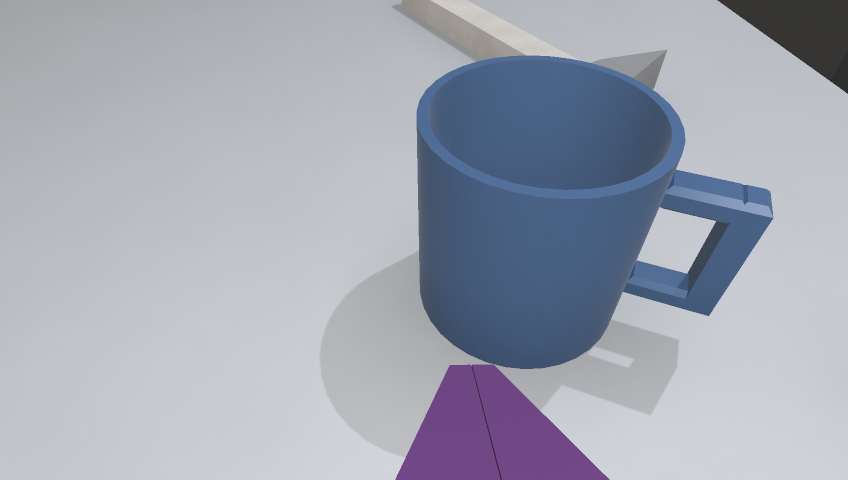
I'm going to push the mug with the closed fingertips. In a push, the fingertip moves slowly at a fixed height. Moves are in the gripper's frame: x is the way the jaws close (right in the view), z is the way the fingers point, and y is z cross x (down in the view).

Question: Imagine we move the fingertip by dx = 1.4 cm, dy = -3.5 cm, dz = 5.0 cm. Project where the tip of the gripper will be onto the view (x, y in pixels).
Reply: (501, 207)

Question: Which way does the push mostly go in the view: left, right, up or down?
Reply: up

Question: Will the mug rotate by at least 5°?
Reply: Yes

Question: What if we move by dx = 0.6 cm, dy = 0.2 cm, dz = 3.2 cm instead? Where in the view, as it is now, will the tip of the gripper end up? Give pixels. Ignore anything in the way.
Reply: (479, 346)

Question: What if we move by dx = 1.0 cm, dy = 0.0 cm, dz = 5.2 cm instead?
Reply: (484, 316)

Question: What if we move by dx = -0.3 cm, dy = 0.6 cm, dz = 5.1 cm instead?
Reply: (445, 337)

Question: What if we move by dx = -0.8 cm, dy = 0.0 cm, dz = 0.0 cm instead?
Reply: (435, 396)
